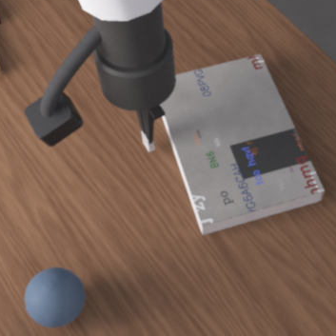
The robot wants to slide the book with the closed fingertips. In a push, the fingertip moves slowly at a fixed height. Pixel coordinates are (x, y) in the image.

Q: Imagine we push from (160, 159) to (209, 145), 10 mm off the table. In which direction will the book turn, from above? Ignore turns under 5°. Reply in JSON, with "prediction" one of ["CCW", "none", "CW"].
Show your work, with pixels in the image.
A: In the image, it goes mostly right.
The center of mass is at (233, 138).
The push's line passes through the center of mass.
Pushing right, through the center of mass, slides it with almost no turn.
Answer: {"prediction": "none"}
